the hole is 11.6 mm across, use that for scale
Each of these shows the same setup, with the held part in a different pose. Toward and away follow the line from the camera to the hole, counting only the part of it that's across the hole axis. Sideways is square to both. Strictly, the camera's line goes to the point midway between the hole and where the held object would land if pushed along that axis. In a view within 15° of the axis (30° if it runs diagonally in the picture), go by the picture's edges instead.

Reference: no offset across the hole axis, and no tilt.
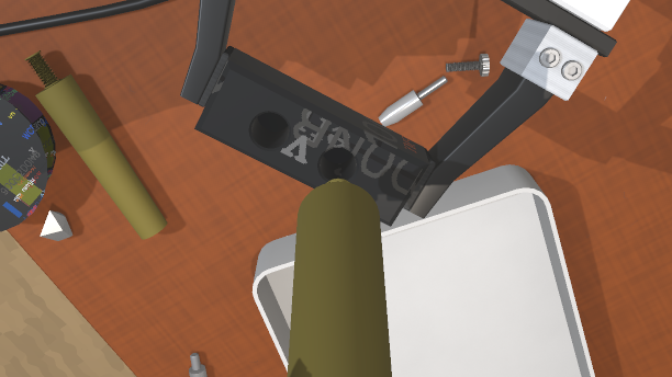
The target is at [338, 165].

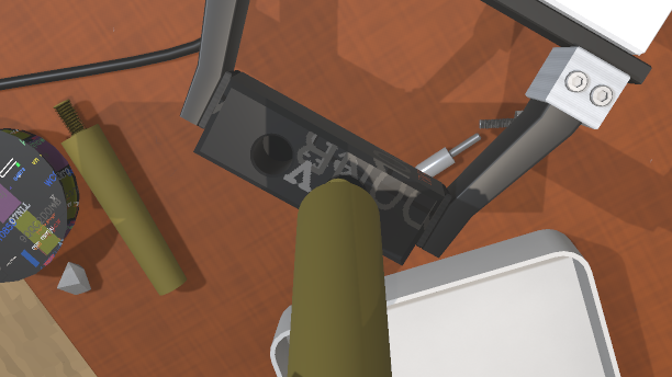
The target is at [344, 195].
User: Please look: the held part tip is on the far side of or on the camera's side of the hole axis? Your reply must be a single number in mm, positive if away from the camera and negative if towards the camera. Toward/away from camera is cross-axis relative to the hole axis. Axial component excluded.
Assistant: -0.9
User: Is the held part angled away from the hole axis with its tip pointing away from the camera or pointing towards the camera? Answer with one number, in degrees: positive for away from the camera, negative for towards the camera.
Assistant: -6
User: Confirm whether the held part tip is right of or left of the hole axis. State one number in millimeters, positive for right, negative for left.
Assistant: -1.9
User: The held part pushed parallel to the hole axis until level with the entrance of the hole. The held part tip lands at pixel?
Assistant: [339, 190]
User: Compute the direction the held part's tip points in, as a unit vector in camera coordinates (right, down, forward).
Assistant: [0.01, -0.40, 0.91]

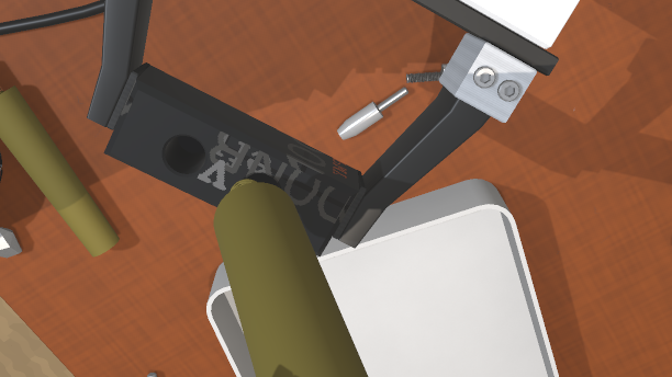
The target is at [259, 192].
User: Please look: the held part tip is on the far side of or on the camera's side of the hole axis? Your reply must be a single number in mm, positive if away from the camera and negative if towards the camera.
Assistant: -1.3
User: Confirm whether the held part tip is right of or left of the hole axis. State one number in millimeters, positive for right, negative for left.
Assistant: -3.6
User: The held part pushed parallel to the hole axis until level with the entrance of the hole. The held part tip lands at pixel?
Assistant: [249, 185]
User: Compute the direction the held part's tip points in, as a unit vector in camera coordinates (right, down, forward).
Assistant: [-0.24, -0.40, 0.88]

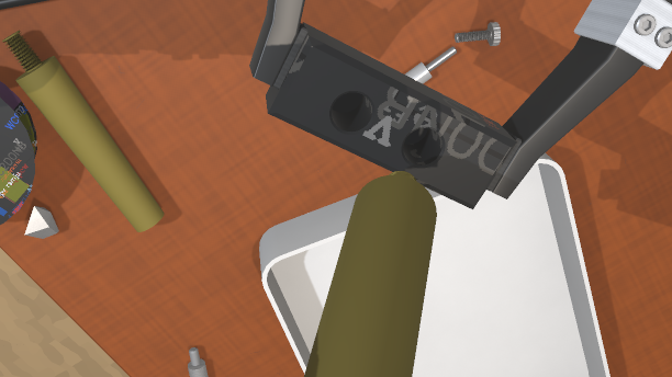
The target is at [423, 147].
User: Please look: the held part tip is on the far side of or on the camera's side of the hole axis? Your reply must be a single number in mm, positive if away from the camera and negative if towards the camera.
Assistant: 2.3
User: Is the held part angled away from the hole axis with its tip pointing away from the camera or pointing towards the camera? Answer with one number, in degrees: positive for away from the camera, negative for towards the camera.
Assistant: 9
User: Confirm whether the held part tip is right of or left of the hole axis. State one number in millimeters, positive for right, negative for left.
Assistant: -10.9
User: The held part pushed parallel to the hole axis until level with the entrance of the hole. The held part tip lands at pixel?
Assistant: [394, 172]
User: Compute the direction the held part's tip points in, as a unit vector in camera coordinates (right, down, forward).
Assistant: [0.17, -0.42, 0.89]

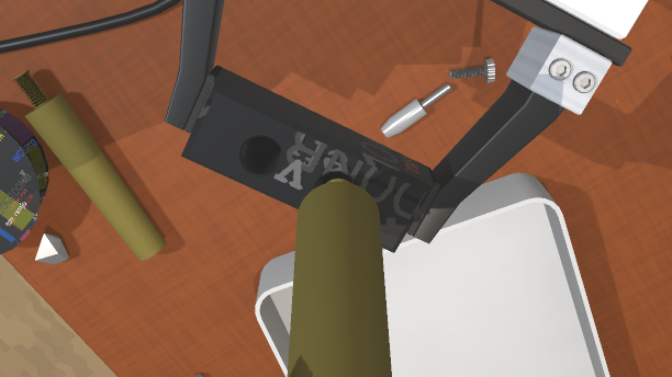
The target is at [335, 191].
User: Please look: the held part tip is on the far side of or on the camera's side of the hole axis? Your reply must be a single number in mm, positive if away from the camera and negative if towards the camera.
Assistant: -1.4
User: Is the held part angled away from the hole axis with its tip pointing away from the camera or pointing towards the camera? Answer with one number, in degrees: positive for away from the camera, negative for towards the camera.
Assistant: 0
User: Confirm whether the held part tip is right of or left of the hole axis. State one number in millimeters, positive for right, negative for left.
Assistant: 0.7
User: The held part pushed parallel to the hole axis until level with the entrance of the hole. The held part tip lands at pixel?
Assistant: [338, 186]
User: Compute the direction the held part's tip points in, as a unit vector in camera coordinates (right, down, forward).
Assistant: [0.01, -0.40, 0.91]

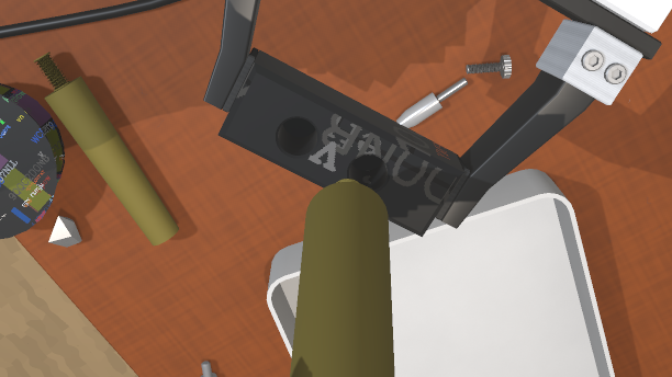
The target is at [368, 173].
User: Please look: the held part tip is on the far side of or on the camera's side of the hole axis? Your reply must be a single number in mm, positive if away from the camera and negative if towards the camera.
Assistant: 1.1
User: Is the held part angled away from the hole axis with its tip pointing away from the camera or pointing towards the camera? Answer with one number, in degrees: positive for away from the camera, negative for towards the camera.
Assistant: 0
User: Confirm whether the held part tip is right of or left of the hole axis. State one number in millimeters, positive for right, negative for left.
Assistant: -6.5
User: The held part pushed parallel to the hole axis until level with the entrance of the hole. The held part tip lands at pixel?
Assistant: [347, 178]
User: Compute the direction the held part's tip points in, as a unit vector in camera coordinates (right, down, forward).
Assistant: [0.03, -0.40, 0.91]

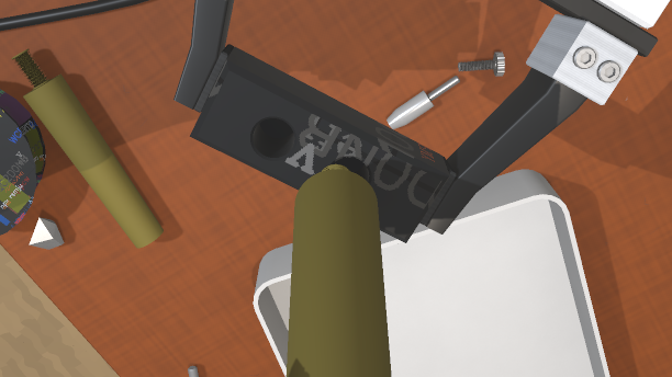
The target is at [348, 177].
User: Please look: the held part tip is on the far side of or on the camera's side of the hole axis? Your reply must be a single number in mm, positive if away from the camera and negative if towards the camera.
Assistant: 0.3
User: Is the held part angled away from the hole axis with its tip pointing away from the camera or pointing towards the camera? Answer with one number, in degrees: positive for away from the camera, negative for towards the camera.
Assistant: -2
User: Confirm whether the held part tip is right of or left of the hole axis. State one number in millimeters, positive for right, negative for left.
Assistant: -3.7
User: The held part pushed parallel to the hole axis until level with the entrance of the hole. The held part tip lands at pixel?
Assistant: [335, 178]
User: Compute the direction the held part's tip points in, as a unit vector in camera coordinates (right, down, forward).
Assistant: [0.00, -0.44, 0.90]

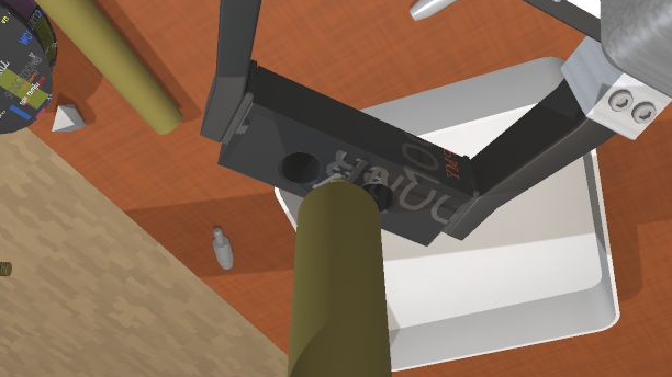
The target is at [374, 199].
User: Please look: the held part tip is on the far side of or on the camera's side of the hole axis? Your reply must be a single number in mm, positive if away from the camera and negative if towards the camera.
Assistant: -4.2
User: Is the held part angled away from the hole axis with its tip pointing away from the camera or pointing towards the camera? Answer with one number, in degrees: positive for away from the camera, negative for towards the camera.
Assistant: 20
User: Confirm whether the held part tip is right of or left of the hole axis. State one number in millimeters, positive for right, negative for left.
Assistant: -10.3
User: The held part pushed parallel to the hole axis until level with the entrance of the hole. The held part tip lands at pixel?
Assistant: [338, 189]
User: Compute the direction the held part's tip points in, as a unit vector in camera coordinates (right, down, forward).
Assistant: [0.01, -0.40, 0.91]
